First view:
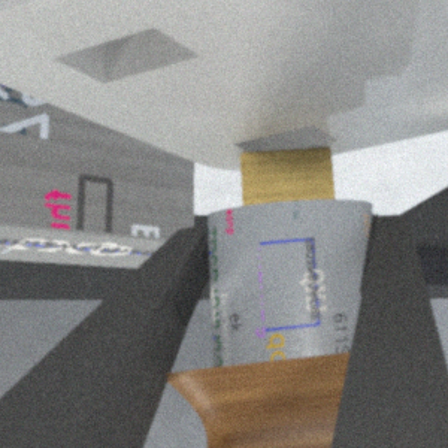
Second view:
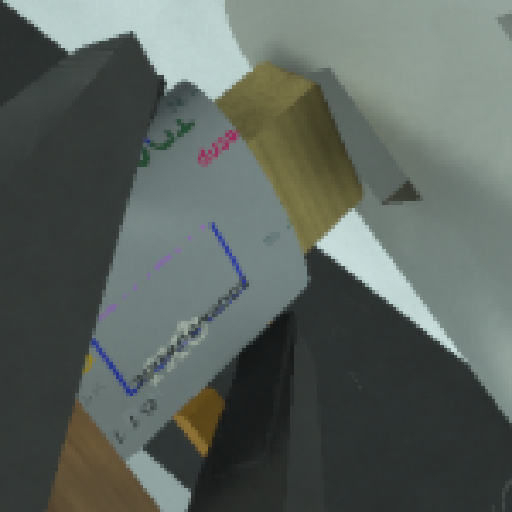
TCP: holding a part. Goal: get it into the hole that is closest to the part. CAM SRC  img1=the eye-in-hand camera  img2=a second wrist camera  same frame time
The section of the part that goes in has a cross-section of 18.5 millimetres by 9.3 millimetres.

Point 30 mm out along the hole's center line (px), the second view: x=165, y=308
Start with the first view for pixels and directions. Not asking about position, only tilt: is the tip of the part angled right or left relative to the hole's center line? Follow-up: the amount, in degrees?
2° left
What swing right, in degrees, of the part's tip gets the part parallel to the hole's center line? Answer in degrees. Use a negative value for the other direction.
2
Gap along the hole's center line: 1 mm
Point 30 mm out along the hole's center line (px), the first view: x=290, y=286
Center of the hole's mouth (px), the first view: x=285, y=142
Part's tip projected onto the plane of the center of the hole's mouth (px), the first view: x=287, y=152
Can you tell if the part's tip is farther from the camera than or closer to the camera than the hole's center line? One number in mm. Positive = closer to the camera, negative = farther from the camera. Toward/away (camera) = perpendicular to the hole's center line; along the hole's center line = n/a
-6
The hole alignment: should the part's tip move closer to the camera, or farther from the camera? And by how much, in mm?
6 mm closer
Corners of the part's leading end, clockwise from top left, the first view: x=242, y=152, x=329, y=146, x=330, y=160, x=248, y=165
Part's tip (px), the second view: x=317, y=128
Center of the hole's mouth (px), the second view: x=356, y=139
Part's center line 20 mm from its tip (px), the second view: x=194, y=238
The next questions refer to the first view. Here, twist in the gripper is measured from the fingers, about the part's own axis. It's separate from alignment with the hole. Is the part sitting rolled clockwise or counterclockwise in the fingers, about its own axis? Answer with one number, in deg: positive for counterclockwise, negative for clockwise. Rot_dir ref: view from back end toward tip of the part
-11
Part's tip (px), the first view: x=287, y=156
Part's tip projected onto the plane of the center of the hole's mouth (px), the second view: x=322, y=123
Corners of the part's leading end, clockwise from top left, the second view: x=267, y=61, x=318, y=83, x=364, y=192, x=315, y=169
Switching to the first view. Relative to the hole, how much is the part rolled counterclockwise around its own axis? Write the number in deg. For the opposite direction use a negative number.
-29
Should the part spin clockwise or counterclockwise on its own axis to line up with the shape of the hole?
Counterclockwise
